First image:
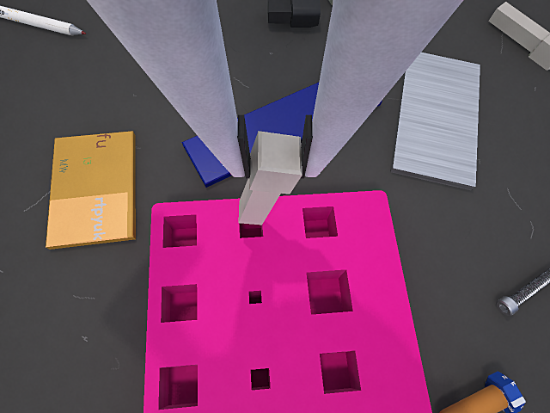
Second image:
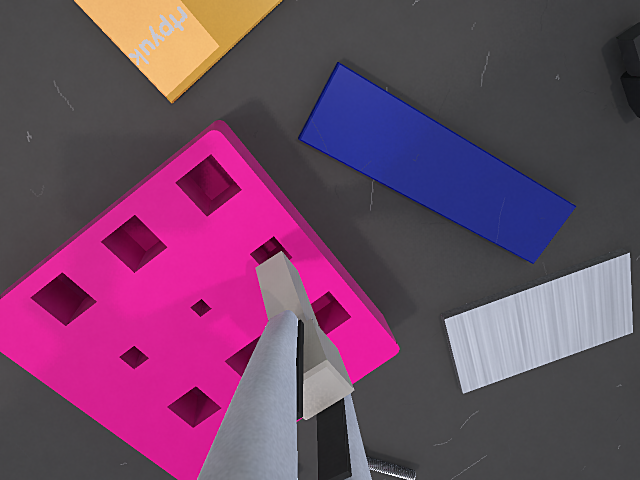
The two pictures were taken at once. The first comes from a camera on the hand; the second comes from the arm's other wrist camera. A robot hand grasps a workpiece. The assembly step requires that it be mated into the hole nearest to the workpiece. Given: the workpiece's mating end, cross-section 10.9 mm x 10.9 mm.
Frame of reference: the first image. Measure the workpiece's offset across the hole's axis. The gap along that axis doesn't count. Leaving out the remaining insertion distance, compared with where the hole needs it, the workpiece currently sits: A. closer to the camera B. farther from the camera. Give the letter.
B

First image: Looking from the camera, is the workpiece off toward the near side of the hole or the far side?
Far side

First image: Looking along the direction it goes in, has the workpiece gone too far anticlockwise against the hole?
No

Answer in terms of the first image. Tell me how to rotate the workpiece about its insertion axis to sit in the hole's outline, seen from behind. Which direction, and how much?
Counterclockwise, 5 degrees

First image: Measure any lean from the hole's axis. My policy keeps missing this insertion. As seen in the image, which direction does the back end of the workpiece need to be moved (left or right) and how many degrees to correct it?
Left, 11 degrees

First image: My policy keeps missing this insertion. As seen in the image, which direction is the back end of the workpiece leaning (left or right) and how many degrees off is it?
Right, 11 degrees
